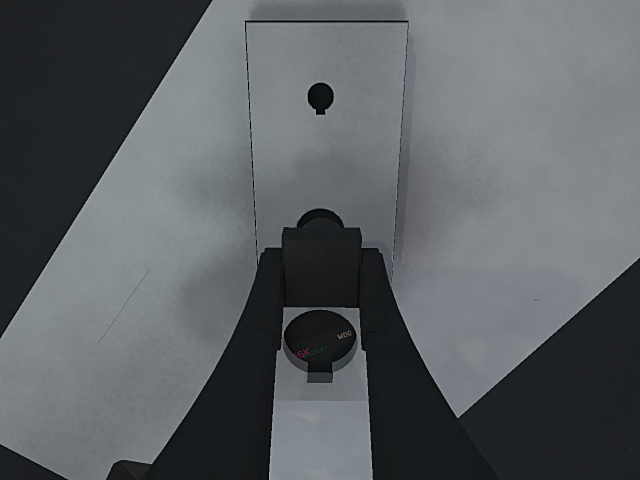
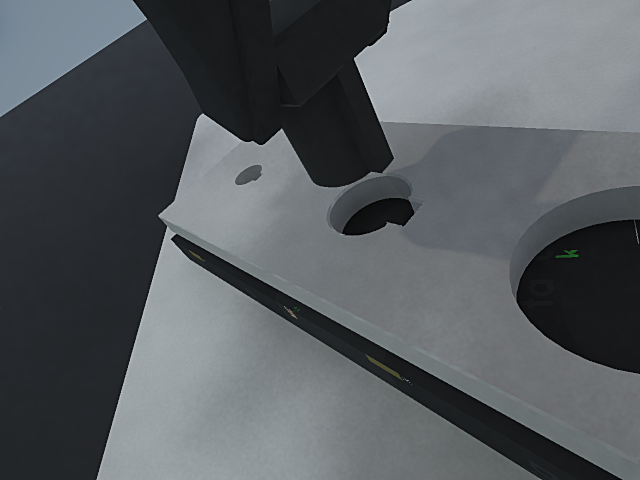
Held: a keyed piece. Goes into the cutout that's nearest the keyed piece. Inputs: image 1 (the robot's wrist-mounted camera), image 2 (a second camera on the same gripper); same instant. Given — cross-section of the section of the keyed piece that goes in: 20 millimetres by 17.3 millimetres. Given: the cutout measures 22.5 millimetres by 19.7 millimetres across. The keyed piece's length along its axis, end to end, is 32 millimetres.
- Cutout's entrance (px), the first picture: (320, 232)
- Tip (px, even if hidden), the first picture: (321, 238)
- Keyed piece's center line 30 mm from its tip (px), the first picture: (321, 271)
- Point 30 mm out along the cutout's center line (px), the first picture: (319, 261)
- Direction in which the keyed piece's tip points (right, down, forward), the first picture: [0.01, -0.34, 0.94]
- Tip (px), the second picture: (348, 164)
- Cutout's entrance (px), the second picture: (368, 202)
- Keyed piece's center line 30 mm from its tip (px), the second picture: (282, 28)
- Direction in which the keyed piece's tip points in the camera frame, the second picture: [0.42, 0.68, 0.60]
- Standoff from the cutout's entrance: 10 mm
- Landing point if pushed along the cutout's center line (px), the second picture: (366, 200)
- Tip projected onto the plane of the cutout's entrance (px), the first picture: (321, 230)

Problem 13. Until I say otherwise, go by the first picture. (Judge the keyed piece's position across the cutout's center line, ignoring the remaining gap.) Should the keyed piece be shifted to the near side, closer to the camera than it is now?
No

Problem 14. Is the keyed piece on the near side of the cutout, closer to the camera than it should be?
Yes

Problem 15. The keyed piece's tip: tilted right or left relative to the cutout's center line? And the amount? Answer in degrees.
0°

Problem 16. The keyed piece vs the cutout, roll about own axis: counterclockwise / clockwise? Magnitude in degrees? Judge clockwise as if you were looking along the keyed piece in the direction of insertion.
0°

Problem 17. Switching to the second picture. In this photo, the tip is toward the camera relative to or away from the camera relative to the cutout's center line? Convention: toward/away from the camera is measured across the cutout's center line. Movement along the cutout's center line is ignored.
Away

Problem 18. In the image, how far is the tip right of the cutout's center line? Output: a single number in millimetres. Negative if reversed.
0
